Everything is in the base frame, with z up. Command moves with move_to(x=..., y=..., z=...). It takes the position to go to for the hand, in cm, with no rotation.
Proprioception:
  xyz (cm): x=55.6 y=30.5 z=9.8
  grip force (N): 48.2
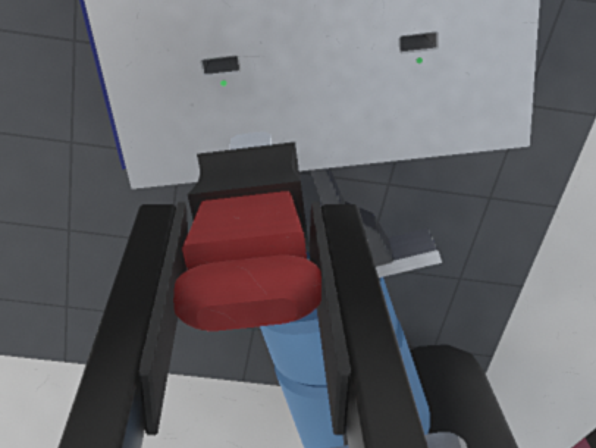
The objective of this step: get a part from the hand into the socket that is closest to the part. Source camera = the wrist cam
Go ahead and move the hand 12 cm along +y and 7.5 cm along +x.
move_to(x=63.1, y=42.5, z=9.8)
